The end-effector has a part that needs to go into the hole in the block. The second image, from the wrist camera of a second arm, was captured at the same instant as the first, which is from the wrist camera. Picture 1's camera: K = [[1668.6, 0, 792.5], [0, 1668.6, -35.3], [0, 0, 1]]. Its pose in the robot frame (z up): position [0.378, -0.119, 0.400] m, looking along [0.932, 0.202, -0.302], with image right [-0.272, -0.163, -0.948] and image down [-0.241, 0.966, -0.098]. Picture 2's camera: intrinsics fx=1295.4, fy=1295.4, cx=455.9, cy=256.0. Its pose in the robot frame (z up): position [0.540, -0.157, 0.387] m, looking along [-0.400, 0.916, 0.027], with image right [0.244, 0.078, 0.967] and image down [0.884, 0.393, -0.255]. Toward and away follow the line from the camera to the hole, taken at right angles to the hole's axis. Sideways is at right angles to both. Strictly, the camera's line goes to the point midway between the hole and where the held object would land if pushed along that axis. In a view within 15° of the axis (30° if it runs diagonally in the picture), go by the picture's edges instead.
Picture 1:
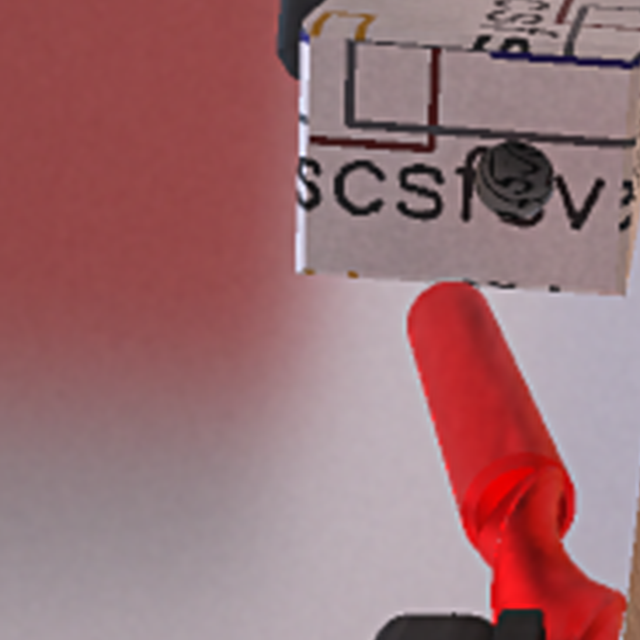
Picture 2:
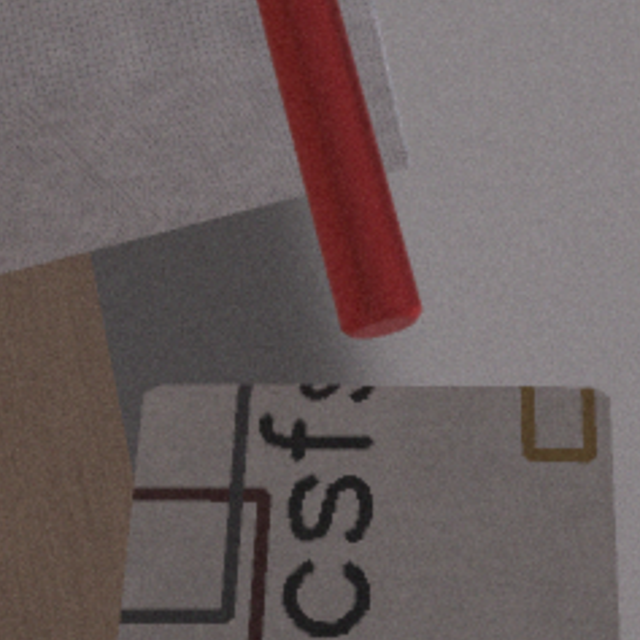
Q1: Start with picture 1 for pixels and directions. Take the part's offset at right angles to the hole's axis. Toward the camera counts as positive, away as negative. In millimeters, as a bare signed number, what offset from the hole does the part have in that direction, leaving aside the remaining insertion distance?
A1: -8.8
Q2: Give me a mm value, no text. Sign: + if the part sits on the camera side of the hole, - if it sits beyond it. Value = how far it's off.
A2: -8.8
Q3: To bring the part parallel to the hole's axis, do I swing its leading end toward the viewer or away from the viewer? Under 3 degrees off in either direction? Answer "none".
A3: Toward
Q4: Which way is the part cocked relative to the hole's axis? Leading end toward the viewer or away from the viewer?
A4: Away
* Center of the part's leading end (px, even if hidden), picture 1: (448, 319)
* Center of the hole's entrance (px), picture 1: (514, 180)
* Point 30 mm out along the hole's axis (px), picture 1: (453, 328)
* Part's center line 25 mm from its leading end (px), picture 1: (490, 431)
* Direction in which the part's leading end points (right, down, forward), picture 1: [-0.31, -0.09, 0.95]
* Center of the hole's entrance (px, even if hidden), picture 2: (326, 433)
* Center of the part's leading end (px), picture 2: (384, 328)
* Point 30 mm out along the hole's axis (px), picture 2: (344, 65)
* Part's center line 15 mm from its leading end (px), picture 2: (338, 156)
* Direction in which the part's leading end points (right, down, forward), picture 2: [0.27, 0.93, -0.25]
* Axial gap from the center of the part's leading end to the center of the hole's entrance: 10.9 mm
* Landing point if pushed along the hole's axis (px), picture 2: (380, 463)
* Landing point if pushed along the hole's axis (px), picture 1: (470, 267)
